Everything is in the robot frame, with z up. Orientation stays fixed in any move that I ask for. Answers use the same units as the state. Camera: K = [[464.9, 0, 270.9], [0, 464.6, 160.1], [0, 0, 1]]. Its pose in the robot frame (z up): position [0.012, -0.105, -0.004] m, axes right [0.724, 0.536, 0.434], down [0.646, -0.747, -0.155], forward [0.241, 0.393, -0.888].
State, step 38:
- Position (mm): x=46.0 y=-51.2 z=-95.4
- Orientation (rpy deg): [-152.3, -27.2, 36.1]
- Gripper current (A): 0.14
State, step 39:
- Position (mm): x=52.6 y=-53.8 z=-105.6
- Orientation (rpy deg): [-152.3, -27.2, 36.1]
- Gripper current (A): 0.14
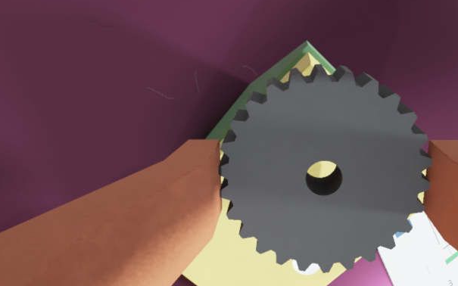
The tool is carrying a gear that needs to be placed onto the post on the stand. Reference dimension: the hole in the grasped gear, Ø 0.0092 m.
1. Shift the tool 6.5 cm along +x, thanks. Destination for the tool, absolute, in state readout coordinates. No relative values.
x=117.6 y=-53.8 z=-105.6

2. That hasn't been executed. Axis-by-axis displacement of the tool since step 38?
x=6.6 y=-2.6 z=-10.2
